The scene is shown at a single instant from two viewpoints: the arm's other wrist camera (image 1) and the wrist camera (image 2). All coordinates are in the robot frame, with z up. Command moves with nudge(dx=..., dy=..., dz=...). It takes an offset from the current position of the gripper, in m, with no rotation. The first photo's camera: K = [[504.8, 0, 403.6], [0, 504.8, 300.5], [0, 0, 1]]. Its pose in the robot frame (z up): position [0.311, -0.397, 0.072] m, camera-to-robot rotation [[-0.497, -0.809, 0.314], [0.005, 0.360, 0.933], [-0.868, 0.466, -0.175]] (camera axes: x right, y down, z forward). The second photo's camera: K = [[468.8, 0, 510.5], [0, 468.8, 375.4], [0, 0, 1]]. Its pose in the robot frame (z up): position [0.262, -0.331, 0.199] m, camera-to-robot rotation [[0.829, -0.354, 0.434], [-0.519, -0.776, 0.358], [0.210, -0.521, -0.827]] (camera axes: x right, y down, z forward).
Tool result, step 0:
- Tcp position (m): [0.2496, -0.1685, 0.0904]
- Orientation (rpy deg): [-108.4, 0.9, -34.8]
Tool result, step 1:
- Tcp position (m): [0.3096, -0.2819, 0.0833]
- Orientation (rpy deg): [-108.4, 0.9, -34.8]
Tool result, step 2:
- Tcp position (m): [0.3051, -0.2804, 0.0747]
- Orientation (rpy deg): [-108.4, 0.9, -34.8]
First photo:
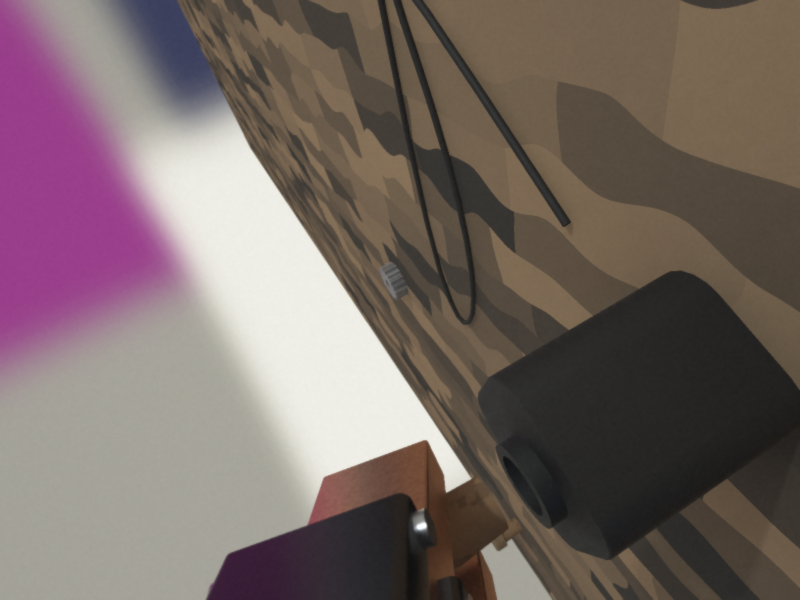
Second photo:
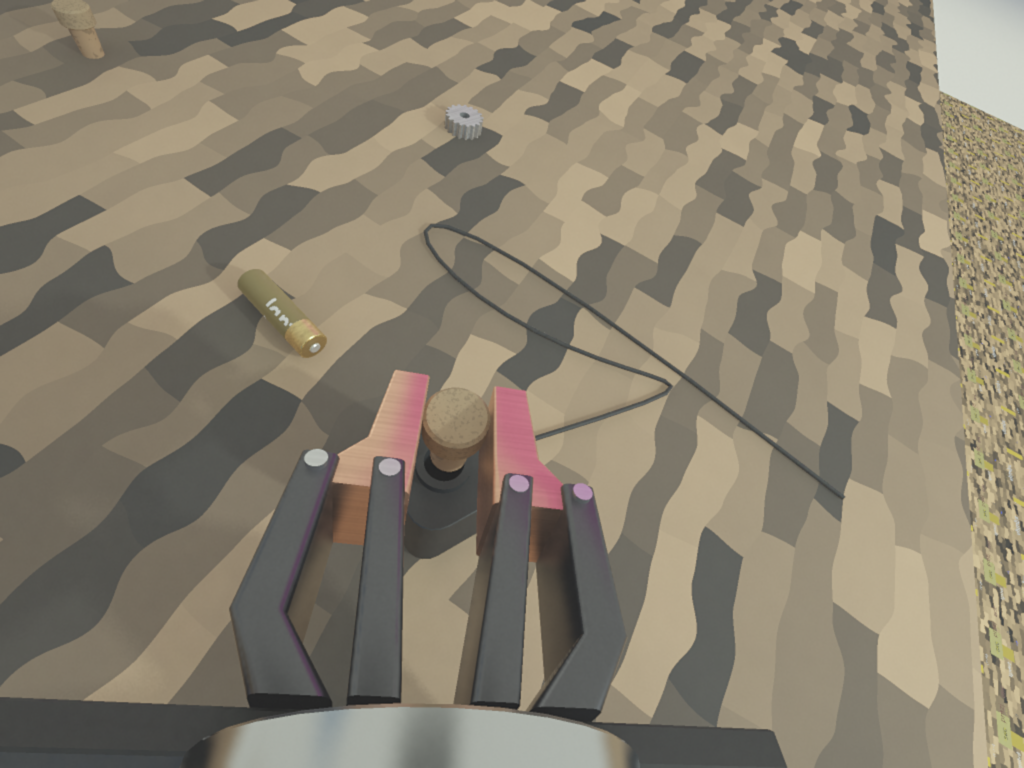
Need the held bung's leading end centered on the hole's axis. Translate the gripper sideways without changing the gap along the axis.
nudge(dx=-0.0005, dy=0.0007, dz=0.0000)
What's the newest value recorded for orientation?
[-108.4, 0.9, -34.8]
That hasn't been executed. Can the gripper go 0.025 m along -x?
nudge(dx=-0.0250, dy=0.0000, dz=0.0000)
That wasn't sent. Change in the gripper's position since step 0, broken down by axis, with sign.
[0.0555, -0.1119, -0.0157]
